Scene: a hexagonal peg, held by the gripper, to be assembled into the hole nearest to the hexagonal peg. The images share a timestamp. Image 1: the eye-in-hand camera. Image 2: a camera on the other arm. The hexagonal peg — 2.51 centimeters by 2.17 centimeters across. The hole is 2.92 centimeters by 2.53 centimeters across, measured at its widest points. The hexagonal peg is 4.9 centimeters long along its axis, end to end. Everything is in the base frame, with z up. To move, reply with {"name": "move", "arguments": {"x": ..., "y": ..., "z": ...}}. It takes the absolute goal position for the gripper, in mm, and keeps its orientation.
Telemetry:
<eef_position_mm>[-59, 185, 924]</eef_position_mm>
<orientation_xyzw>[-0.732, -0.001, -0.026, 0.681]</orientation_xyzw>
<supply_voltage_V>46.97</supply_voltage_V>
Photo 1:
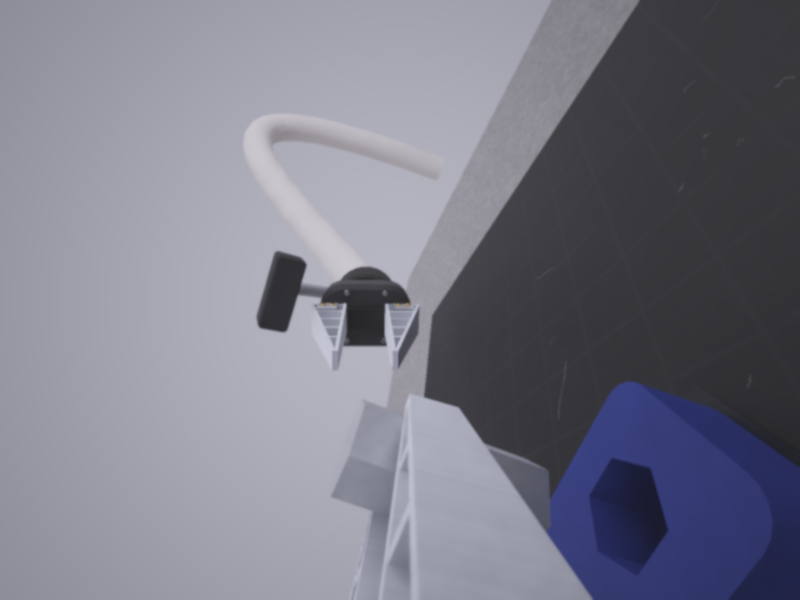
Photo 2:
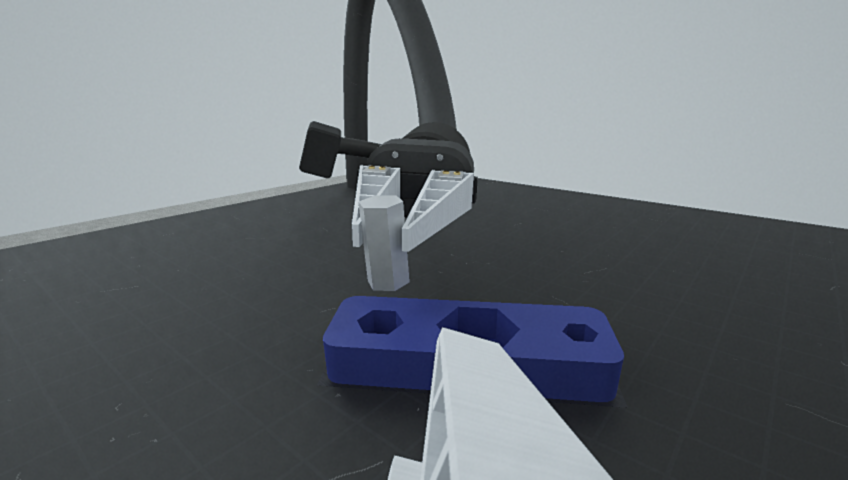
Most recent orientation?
[-0.732, -0.001, -0.026, 0.681]

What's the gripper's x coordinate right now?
-59

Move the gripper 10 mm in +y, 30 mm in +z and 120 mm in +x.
{"name": "move", "arguments": {"x": 61, "y": 195, "z": 954}}
